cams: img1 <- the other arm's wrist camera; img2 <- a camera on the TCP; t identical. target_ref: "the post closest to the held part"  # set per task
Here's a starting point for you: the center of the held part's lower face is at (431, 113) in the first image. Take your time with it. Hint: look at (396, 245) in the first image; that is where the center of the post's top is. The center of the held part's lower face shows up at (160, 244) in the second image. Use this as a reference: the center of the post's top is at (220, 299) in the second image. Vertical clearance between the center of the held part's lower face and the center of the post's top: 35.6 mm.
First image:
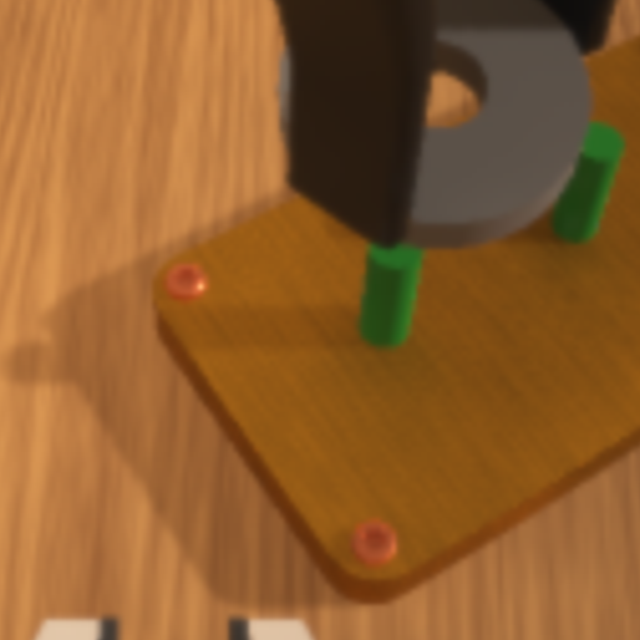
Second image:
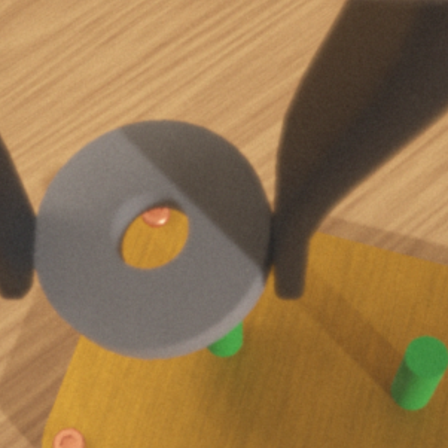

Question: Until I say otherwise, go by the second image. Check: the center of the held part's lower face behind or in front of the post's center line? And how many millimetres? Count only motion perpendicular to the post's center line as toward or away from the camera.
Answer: 5 mm in front
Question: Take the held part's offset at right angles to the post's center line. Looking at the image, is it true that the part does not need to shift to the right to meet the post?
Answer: No
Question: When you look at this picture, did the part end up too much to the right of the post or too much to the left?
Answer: left
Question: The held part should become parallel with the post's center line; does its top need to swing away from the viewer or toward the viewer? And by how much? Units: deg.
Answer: 4.8° away
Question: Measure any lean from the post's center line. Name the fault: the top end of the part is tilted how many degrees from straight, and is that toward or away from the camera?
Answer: 4.8 degrees toward the camera
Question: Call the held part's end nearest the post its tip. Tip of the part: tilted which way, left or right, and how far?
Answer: 10.0° to the right
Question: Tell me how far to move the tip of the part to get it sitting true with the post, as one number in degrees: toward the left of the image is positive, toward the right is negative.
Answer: 10.0°
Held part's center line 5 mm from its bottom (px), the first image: (435, 87)
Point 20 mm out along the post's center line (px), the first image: (411, 143)
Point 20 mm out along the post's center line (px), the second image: (217, 250)
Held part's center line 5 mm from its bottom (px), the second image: (150, 232)
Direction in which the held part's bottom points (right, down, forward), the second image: [0.16, 0.31, 0.94]
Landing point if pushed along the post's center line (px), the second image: (177, 334)
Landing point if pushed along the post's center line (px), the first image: (400, 306)
